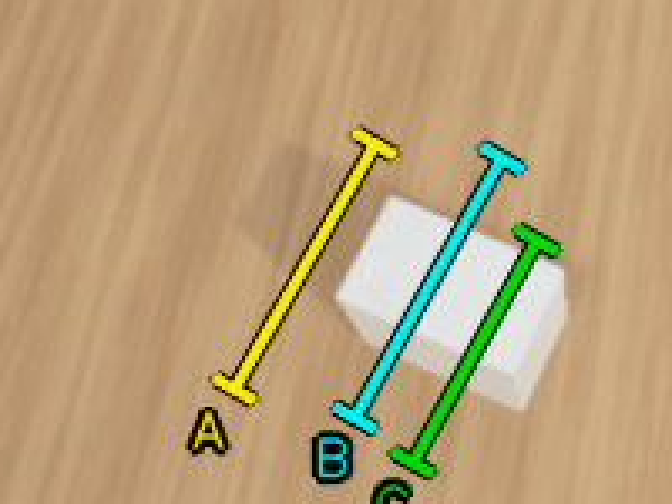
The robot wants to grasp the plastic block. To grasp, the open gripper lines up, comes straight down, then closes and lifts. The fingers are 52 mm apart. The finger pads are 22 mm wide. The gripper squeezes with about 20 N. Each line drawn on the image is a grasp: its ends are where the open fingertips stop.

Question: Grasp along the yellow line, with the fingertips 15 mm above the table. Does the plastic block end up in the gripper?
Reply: No
